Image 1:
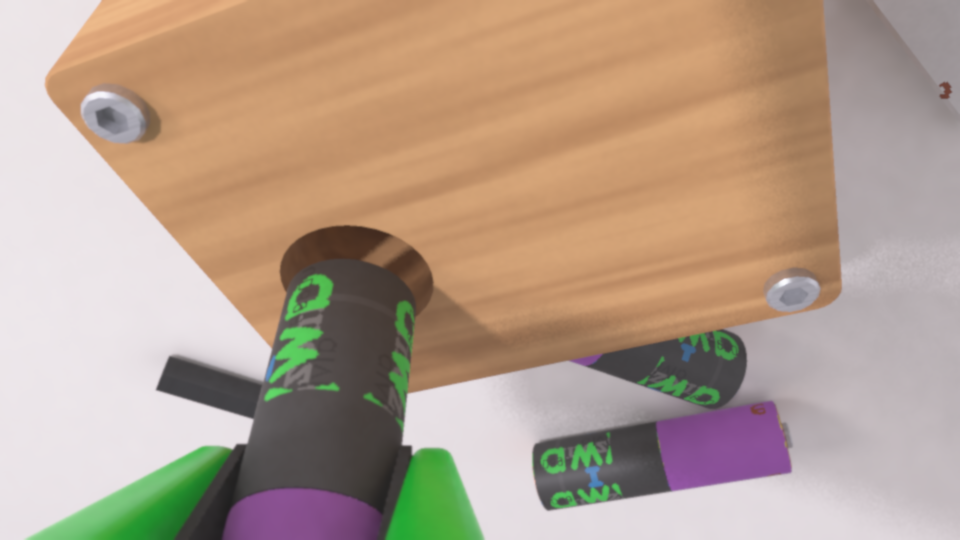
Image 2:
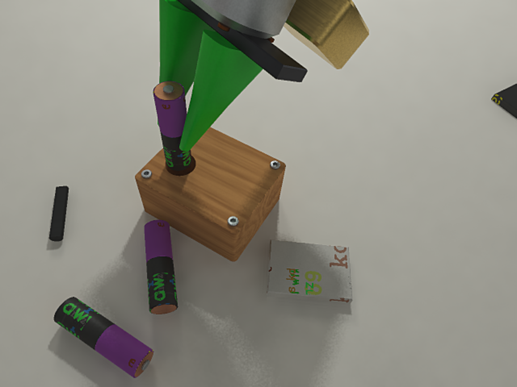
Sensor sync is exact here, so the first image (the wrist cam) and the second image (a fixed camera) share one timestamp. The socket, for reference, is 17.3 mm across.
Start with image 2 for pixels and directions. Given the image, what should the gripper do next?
It's lined up and straight, so slide it straight in.
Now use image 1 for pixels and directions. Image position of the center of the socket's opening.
[357, 281]
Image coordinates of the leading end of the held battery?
[352, 301]
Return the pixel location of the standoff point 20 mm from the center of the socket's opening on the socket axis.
[330, 435]
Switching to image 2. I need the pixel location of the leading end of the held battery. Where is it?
[178, 161]
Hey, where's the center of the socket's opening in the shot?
[180, 163]
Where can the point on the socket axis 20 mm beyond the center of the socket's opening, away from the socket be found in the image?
[177, 139]
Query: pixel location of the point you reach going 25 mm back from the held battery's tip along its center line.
[174, 129]
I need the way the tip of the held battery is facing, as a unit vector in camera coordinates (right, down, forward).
[-0.06, 0.58, 0.81]
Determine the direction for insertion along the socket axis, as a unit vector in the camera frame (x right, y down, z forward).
[-0.06, 0.58, 0.82]
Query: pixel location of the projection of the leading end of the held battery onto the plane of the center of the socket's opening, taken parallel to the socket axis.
[179, 164]
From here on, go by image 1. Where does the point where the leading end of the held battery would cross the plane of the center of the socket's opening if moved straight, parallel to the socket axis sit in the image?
[355, 285]
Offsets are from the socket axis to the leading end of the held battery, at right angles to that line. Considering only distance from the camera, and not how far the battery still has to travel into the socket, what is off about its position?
It is too far from the camera
